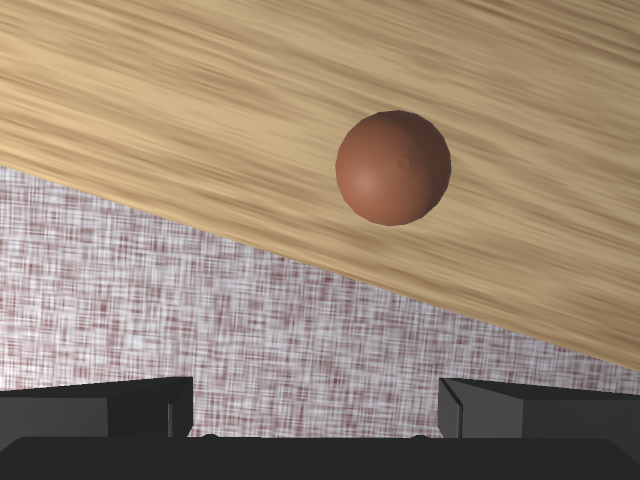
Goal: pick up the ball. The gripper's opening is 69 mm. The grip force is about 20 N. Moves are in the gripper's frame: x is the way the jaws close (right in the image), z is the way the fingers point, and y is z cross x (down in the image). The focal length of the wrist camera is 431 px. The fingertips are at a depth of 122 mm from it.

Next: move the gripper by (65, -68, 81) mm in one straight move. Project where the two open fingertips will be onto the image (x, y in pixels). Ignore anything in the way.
(383, 177) and (533, 178)

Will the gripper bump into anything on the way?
Yes

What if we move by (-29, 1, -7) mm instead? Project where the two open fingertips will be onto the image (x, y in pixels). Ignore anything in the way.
(74, 414) and (334, 415)

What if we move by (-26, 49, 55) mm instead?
(171, 453) and (336, 453)

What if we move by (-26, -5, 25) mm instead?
(138, 354) and (342, 355)

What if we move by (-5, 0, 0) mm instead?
(174, 400) and (418, 401)

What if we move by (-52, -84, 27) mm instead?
(54, 116) and (264, 118)

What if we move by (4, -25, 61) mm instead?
(244, 276) and (408, 277)
